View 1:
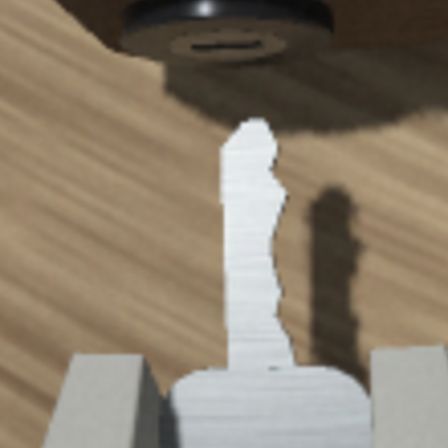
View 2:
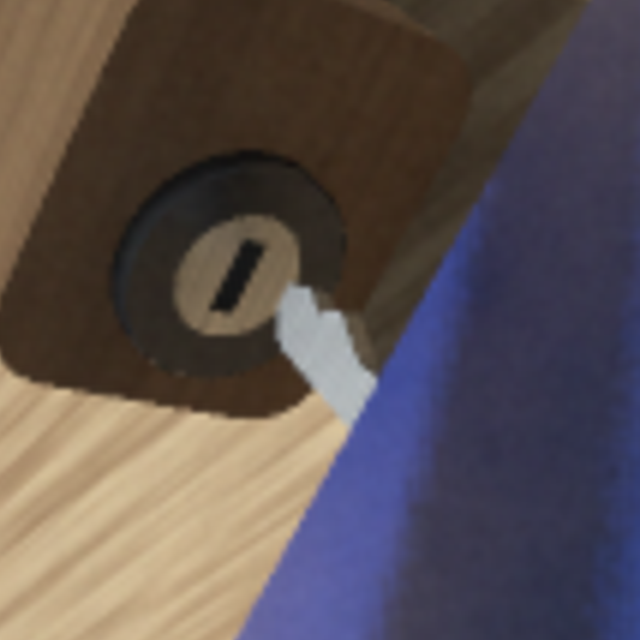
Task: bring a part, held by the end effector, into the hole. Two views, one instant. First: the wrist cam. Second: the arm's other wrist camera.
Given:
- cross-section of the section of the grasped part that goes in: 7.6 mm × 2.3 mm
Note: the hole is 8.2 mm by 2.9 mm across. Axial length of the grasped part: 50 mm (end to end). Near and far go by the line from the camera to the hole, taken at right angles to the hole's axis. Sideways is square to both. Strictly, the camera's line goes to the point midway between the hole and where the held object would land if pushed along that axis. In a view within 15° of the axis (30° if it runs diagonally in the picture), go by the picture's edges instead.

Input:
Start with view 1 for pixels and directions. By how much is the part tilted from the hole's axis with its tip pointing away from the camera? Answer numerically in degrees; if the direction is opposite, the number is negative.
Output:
0
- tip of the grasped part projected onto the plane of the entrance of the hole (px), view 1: (253, 44)
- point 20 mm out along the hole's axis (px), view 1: (232, 220)
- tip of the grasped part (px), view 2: (293, 297)
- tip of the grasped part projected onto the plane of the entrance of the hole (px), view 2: (252, 251)
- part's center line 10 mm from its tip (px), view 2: (343, 353)
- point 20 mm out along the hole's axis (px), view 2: (331, 387)
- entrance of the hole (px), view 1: (227, 45)

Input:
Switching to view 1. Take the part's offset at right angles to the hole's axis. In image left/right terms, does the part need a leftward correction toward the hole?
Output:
Yes
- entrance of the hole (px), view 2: (238, 276)
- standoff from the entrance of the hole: 9 mm
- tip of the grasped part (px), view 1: (256, 122)
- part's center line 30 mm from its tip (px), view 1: (266, 391)

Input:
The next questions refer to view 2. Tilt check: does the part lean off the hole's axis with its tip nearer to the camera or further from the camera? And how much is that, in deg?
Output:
0°
